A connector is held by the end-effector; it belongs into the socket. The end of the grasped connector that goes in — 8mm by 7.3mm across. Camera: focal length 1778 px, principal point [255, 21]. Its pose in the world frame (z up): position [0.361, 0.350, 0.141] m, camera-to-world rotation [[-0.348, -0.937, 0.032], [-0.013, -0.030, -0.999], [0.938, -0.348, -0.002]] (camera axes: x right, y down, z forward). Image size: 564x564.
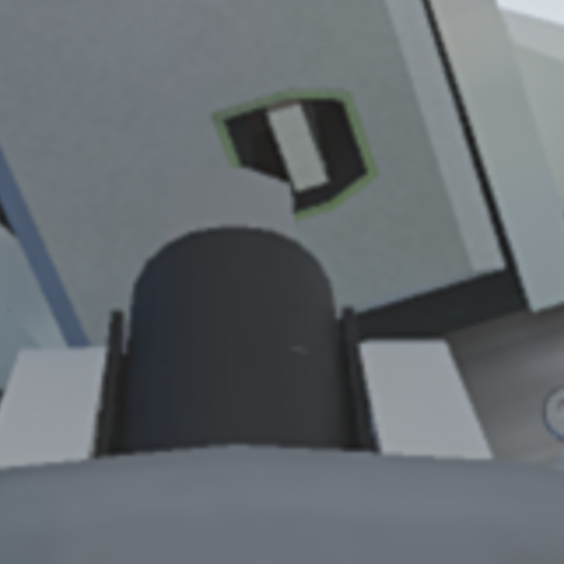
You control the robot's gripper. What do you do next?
Swing the connector's back end 8 degrees away from the viewer, pivoting on its tip. Twist it 18 degrees anticlockwise, as seen from its back end. Move the connector 5.0 mm to the right and 1.8 mm away from the viewer. Then push it straight in.
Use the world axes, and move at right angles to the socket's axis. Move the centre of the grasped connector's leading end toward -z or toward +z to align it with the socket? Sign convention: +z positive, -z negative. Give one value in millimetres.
+4.5
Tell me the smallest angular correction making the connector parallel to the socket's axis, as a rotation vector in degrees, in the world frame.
[0, 1, 8]
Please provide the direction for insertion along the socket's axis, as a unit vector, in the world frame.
[0.46, -0.88, 0.09]
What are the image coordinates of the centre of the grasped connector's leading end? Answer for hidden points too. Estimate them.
[231, 225]
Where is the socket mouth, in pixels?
[299, 154]
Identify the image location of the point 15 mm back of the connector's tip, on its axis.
[233, 345]
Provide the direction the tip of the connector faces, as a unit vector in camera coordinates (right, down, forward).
[-0.02, -0.32, 0.95]
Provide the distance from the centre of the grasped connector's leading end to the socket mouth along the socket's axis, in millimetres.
10.3 mm
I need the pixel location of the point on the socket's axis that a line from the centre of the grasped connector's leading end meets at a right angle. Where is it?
[313, 238]
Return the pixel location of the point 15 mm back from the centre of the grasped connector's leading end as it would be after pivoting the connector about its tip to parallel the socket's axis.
[246, 376]
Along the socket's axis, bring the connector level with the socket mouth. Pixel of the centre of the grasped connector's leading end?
[222, 142]
